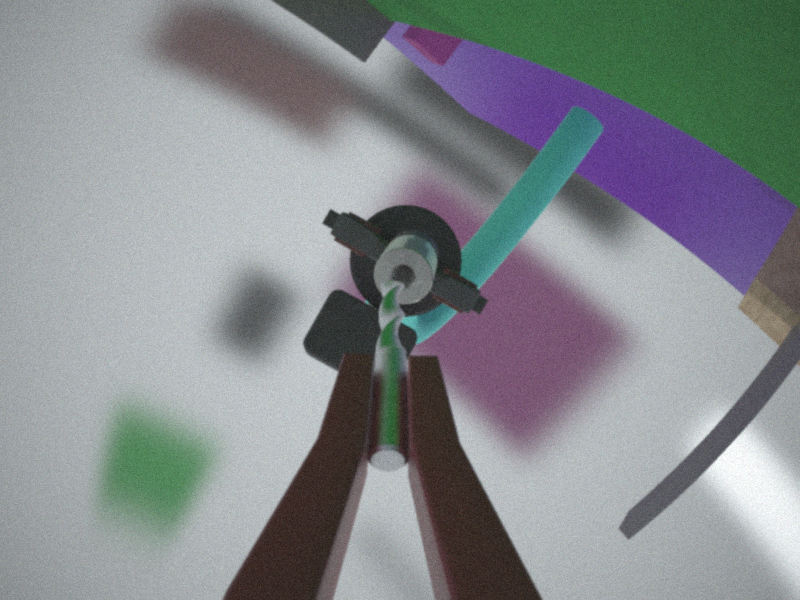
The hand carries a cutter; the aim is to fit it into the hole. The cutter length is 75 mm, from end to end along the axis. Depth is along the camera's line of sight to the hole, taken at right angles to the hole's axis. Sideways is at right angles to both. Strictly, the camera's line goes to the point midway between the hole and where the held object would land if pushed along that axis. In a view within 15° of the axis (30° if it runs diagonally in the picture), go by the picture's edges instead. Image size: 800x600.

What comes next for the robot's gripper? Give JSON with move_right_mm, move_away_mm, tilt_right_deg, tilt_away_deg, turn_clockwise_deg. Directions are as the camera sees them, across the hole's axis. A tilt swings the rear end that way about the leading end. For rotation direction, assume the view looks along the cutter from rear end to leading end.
{"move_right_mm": 1.9, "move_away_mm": 0.7, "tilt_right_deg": -10, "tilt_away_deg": -1, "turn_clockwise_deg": 0}
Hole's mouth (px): (403, 276)
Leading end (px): (392, 285)
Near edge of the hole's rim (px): (408, 266)
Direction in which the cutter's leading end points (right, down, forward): [0.01, -0.46, 0.89]
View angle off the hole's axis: 21°
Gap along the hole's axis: 13.2 mm
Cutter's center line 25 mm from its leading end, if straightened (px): (377, 316)
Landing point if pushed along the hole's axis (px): (399, 272)
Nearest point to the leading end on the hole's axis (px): (397, 289)
